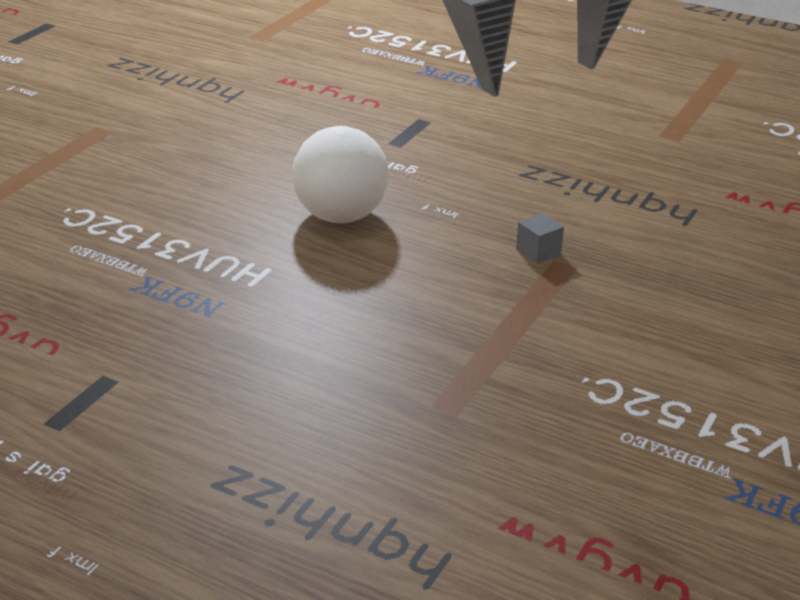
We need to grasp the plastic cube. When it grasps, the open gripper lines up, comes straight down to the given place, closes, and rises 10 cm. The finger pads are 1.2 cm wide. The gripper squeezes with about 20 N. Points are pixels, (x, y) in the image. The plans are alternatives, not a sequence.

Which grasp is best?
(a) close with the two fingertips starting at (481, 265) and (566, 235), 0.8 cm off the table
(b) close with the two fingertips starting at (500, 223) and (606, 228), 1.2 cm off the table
(a)
